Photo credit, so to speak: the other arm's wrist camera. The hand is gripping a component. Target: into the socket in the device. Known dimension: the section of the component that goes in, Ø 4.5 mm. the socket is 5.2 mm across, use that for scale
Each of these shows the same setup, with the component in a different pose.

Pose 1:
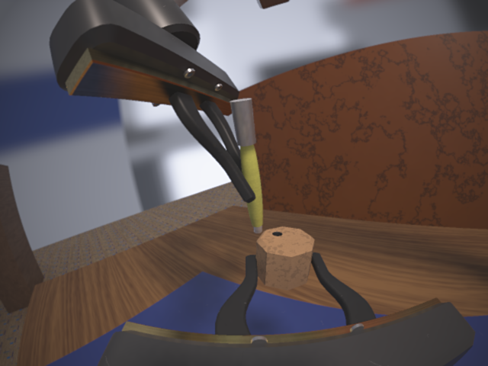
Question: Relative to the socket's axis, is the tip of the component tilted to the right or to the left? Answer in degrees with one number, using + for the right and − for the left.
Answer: 6
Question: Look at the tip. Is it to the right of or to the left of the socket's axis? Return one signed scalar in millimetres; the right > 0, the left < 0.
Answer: -10.6
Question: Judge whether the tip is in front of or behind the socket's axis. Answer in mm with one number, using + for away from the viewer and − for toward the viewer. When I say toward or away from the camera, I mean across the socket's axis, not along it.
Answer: 1.4
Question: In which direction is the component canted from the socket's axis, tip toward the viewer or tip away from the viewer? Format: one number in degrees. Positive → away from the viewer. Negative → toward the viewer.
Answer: 14
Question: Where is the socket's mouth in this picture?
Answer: [277, 233]
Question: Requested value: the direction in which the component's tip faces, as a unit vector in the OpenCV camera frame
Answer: [0.13, 0.88, 0.46]

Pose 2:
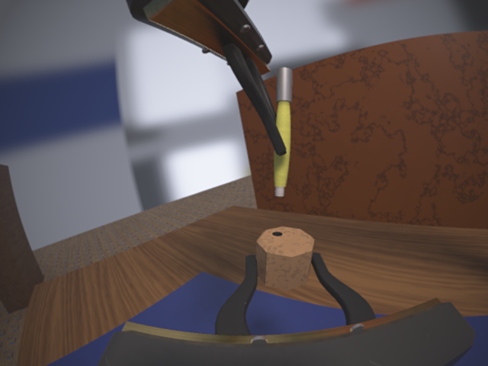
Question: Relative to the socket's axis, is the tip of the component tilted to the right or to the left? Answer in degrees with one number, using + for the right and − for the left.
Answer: -2
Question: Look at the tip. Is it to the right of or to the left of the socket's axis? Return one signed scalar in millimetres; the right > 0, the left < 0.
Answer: 0.0
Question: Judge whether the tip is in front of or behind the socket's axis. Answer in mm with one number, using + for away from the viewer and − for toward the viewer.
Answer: 2.1
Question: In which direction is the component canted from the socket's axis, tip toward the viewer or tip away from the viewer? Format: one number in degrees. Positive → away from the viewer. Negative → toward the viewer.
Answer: -11
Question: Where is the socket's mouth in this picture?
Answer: [277, 233]
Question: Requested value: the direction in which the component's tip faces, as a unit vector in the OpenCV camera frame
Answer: [-0.06, 1.00, 0.07]
